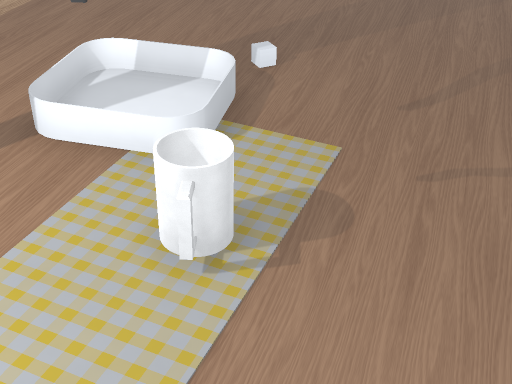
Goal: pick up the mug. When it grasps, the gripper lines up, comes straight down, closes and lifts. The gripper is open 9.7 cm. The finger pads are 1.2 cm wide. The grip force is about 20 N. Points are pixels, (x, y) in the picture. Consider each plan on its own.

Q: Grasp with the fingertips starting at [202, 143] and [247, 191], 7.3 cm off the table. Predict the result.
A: It slips out as the fingers close.

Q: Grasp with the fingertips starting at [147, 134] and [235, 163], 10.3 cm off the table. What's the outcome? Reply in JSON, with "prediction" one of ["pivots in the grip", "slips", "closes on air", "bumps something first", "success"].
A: {"prediction": "closes on air"}

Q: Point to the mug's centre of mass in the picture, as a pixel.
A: [194, 201]

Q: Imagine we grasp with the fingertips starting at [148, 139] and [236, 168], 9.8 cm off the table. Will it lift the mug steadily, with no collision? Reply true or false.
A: true

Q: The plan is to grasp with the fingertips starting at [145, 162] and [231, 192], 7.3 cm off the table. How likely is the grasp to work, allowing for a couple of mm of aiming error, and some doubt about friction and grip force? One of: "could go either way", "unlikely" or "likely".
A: likely

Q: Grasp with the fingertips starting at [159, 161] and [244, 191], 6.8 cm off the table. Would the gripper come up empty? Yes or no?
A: No

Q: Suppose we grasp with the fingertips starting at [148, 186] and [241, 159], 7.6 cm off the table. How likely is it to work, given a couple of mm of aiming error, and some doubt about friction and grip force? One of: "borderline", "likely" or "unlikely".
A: likely

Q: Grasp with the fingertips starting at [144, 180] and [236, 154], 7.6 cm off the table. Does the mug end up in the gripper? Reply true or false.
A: true

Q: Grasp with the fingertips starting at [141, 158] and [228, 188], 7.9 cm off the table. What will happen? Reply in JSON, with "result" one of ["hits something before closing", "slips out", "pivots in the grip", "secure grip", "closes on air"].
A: {"result": "secure grip"}
